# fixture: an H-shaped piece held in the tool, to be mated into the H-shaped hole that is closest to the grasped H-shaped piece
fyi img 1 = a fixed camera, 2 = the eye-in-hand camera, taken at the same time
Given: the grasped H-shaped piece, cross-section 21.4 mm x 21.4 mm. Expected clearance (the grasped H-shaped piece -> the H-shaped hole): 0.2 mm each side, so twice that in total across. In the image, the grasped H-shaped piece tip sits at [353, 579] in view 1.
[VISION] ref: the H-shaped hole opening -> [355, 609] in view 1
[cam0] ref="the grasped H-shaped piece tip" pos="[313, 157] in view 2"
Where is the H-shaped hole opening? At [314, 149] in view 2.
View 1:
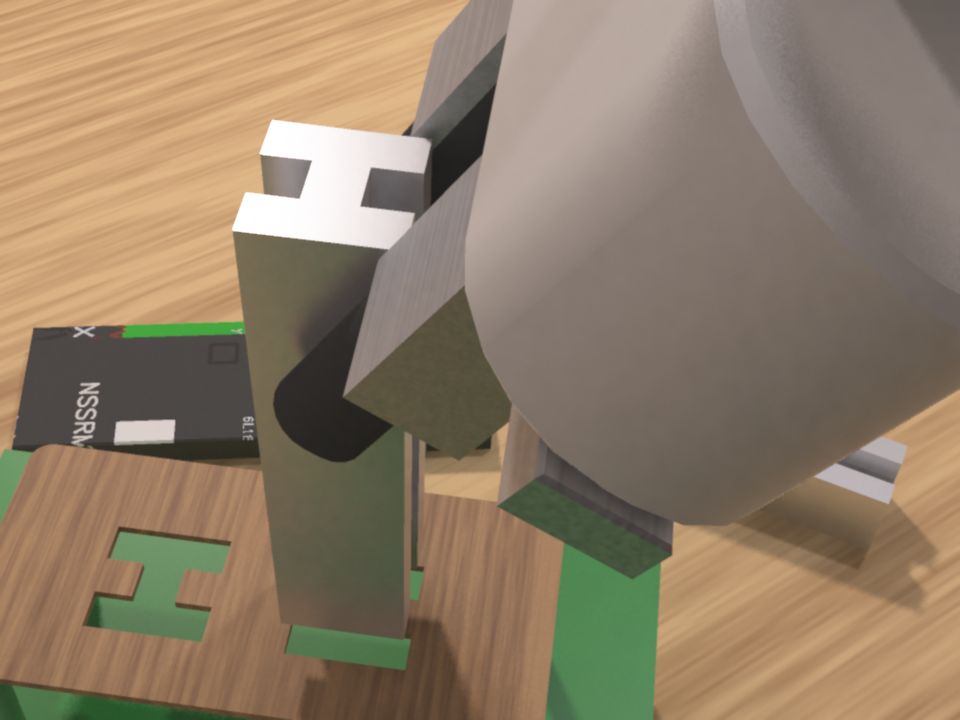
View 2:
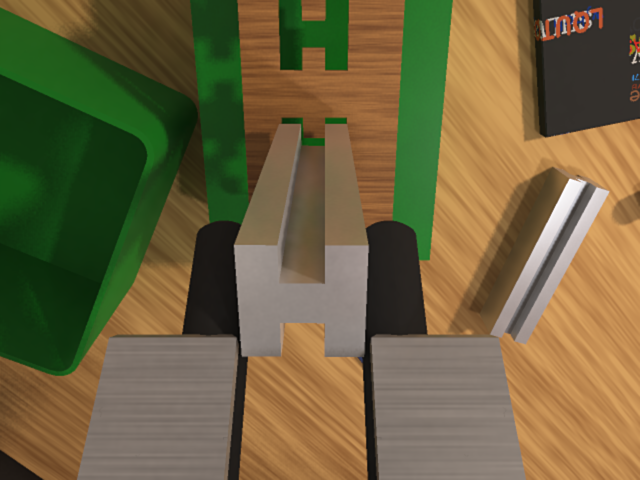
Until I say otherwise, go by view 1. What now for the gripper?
It's lined up and straight, so push it straight in.
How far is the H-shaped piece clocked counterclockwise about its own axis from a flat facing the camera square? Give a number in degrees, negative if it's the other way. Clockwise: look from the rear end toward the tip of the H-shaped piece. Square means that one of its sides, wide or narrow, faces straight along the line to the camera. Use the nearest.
-13
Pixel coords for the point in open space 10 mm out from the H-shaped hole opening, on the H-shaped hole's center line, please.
[354, 578]
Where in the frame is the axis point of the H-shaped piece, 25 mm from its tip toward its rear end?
[350, 495]
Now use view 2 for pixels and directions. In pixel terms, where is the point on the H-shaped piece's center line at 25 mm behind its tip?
[311, 181]
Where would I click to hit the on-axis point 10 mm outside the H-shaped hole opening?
[313, 157]
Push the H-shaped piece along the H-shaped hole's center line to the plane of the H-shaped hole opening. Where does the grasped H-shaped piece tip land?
[313, 149]
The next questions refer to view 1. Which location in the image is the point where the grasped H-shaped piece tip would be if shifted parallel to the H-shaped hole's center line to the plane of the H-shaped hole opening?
[355, 609]
